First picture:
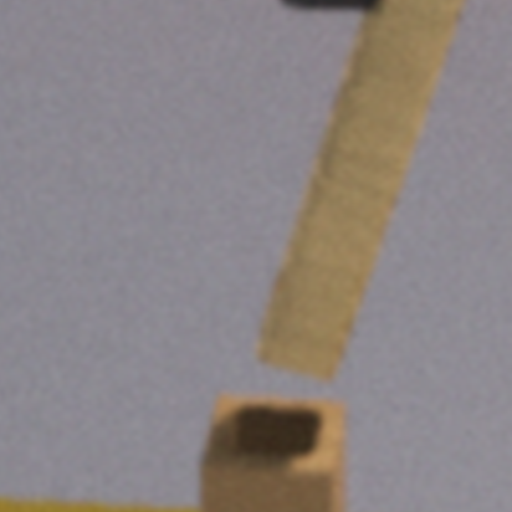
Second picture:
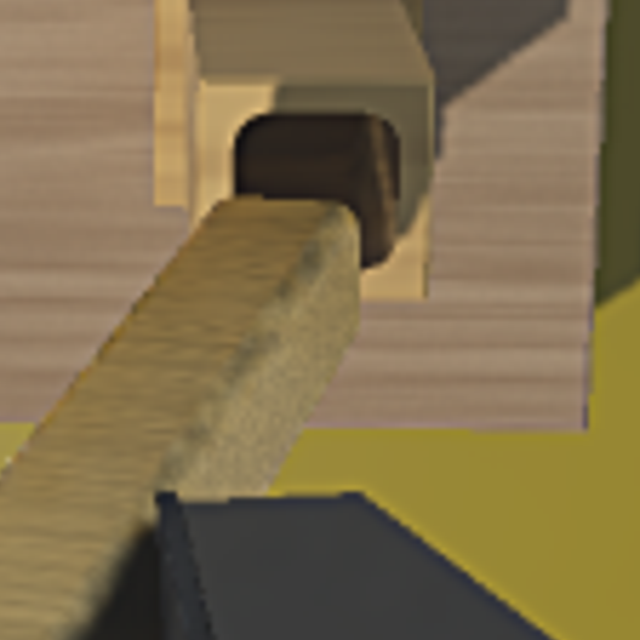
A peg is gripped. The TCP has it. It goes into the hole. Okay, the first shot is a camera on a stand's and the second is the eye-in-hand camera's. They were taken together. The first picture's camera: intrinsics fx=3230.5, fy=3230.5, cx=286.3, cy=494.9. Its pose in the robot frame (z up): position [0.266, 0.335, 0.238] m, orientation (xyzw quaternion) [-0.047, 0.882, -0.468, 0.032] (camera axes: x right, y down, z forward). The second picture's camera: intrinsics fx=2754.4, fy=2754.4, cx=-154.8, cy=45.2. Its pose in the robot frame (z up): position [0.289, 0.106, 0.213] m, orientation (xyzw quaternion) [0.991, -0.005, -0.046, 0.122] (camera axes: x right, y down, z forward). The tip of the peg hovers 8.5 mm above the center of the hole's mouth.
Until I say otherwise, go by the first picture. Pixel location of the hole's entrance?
(273, 431)
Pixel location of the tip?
(297, 351)
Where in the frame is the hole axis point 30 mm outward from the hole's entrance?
(269, 174)
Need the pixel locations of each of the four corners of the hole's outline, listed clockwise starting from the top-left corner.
(233, 403), (325, 408), (315, 459), (221, 454)
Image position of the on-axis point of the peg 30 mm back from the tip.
(382, 98)
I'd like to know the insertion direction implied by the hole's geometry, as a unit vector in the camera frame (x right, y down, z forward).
[0.01, 0.83, 0.56]
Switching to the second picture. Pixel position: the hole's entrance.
(315, 192)
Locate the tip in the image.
(283, 271)
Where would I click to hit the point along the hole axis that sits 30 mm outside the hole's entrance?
(361, 374)
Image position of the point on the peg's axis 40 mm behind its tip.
(74, 581)
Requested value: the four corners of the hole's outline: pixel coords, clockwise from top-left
(232, 112), (400, 112), (396, 271), (231, 269)
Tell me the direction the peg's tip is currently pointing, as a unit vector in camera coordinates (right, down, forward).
[0.37, -0.26, 0.89]
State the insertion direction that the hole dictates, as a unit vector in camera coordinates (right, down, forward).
[0.09, -0.24, 0.97]
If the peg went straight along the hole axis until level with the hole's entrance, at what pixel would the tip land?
(274, 225)
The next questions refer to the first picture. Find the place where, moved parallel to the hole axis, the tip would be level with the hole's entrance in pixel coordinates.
(298, 421)
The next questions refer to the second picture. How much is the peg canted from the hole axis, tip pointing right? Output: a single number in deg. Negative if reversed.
16
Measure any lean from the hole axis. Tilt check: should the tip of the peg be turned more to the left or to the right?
left
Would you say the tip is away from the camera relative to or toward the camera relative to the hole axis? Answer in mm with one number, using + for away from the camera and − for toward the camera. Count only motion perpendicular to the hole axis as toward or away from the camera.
1
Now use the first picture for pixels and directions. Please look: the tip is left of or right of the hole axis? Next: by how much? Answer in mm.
right, 3 mm
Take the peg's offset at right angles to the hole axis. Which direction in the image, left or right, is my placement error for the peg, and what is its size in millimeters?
Right, 3 mm
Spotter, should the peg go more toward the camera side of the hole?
Yes
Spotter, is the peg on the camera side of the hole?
No
